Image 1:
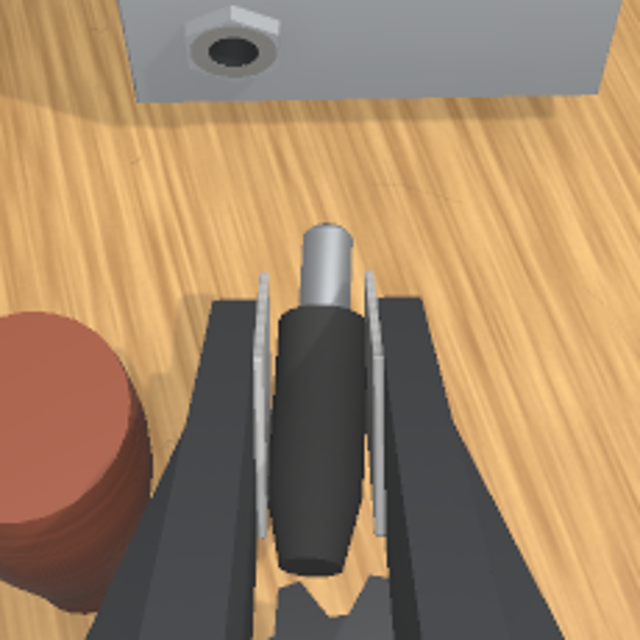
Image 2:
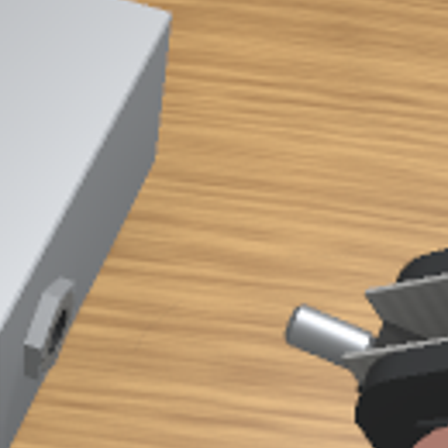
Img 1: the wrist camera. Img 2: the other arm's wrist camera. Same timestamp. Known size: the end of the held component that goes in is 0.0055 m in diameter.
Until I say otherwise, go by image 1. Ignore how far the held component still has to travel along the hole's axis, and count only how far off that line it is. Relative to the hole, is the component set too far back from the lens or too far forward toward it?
Too far forward toward the lens, 3 mm.
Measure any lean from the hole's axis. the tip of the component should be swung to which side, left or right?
left
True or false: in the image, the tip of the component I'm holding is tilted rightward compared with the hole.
True
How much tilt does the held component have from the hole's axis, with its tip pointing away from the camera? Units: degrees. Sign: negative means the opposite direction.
-0.4
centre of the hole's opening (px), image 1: [233, 52]
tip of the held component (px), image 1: [328, 231]
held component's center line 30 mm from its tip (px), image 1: [314, 505]
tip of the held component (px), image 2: [289, 321]
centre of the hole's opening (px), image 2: [58, 331]
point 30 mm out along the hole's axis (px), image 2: [283, 411]
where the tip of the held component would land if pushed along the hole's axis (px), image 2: [91, 253]
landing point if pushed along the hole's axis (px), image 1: [323, 35]
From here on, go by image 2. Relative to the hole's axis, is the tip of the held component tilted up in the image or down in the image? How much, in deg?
up, 3.2°
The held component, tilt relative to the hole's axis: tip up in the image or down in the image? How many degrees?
up, 3.2°
